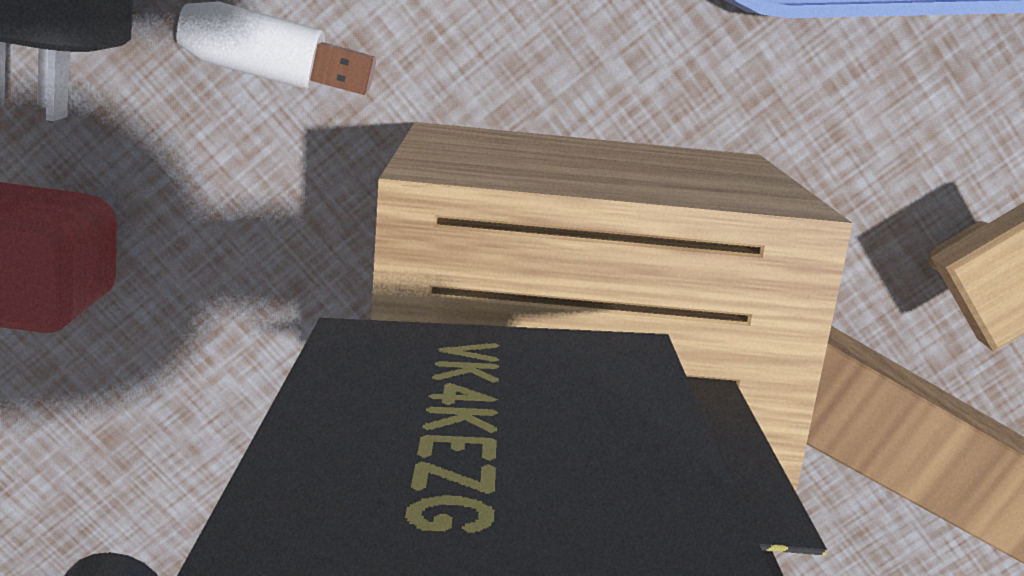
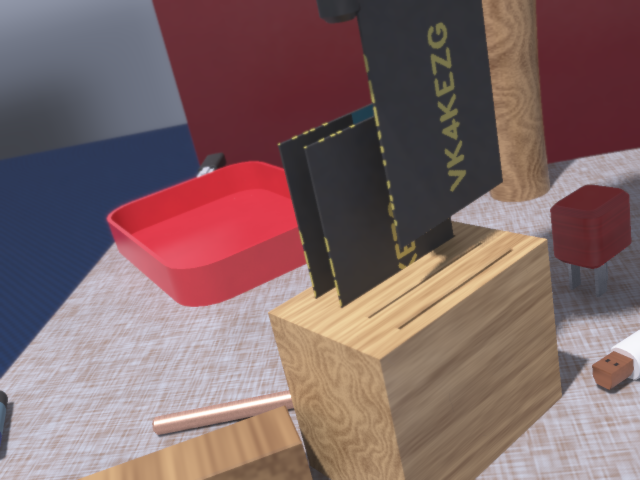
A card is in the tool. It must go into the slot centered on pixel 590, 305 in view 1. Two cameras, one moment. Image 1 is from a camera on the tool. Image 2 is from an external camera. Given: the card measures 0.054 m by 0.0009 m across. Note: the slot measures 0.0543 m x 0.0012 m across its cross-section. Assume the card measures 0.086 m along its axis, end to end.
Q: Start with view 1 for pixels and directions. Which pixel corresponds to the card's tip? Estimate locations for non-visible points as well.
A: (494, 328)
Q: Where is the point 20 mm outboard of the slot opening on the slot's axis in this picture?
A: (600, 348)
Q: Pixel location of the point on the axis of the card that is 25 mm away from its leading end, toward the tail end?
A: (491, 394)
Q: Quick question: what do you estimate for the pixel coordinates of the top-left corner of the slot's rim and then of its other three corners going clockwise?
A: (437, 288), (742, 315), (741, 322), (437, 295)
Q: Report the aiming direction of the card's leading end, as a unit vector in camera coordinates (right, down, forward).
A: [0.00, -0.31, 0.95]
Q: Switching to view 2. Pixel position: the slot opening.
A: (428, 276)
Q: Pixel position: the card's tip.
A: (454, 213)
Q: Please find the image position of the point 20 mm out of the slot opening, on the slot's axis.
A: (418, 219)
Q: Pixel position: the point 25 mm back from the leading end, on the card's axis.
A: (443, 138)
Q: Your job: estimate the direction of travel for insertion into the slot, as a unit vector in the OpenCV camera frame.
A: [0.22, 0.90, 0.39]
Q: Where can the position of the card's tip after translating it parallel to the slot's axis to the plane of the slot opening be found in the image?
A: (460, 255)
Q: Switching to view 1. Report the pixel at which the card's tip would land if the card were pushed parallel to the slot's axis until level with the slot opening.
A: (495, 297)
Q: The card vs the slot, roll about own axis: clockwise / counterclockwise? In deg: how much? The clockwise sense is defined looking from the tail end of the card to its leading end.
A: counterclockwise, 3°
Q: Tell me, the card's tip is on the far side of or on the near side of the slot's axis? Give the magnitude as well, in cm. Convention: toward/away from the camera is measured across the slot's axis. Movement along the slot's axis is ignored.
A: near side, 0.31 cm
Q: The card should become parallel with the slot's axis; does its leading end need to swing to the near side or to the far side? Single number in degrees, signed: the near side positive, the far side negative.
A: 0
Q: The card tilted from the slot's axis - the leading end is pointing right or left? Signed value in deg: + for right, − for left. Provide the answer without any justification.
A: 0
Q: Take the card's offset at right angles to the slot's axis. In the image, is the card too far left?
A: Yes
